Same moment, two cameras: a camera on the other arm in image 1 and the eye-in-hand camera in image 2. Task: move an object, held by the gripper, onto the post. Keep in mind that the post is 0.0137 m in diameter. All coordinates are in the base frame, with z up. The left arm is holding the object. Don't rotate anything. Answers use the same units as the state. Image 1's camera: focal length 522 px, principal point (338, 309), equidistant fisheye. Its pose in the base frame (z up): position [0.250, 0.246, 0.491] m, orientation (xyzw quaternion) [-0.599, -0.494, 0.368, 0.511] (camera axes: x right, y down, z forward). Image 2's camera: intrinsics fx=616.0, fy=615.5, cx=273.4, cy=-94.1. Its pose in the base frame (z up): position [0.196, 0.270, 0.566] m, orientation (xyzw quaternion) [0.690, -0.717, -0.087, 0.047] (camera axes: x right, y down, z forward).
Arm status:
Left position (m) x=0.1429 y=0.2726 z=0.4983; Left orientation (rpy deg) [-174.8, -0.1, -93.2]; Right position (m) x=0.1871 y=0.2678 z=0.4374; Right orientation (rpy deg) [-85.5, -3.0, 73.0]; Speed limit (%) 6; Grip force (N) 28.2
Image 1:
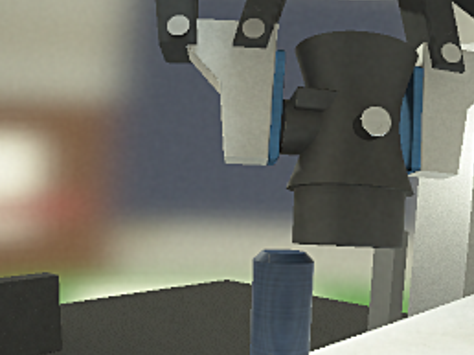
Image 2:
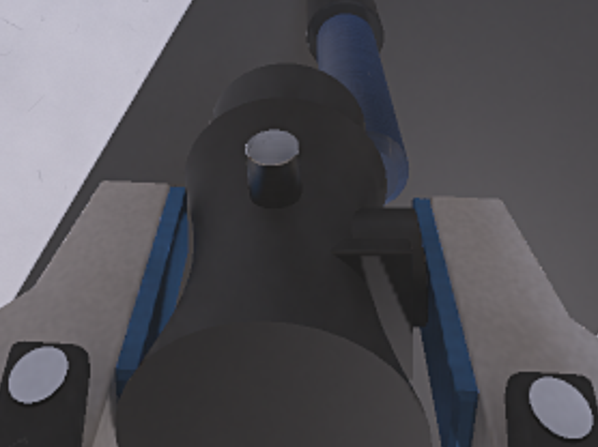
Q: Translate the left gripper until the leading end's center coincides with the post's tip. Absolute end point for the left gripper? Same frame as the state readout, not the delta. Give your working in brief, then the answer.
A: Now at x=0.1429 y=0.2726 z=0.4983
Move by x=-0.0096 y=-0.0118 z=-0.0025
x: 0.1429 - 0.0096 = 0.1333
y: 0.2726 - 0.0118 = 0.2608
z: 0.4983 - 0.0025 = 0.4958
Final answer: x=0.1333 y=0.2608 z=0.4958
